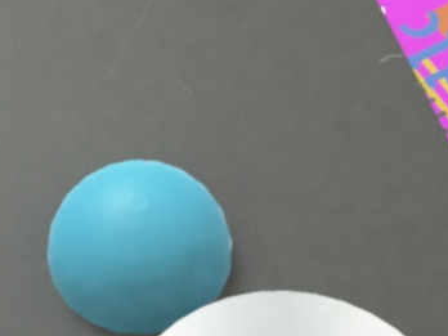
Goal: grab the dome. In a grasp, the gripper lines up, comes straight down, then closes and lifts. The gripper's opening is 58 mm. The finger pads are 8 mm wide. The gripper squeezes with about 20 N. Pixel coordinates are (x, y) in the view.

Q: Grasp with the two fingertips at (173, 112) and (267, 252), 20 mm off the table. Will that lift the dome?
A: No
